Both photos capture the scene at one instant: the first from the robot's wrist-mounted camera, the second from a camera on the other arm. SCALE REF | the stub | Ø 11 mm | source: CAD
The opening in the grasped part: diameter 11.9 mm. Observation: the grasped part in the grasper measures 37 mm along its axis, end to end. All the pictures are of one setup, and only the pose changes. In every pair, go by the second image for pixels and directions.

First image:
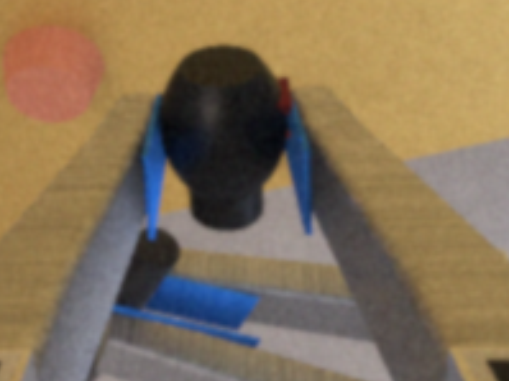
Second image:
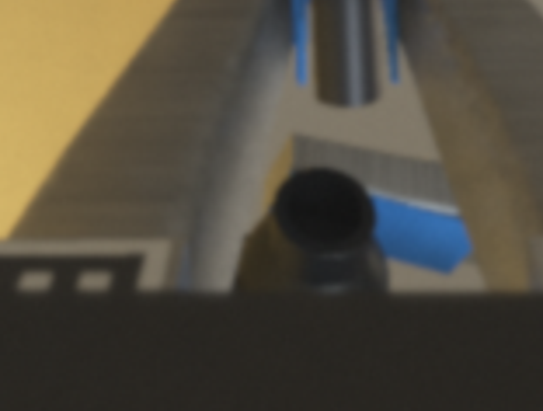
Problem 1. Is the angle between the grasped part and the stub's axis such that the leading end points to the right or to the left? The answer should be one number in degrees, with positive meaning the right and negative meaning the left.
8
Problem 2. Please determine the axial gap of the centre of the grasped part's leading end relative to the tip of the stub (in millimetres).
15 mm

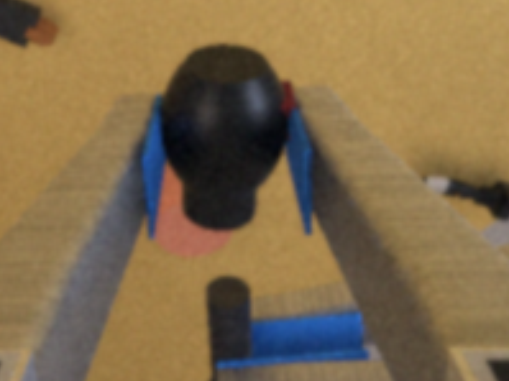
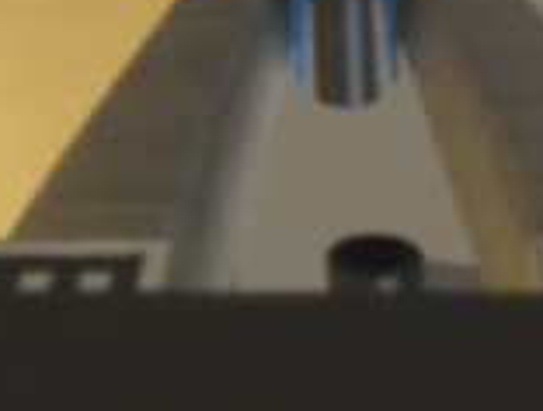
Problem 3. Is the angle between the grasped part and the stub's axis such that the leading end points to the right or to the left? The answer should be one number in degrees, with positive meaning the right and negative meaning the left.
0
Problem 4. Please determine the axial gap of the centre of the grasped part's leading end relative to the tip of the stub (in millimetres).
29 mm
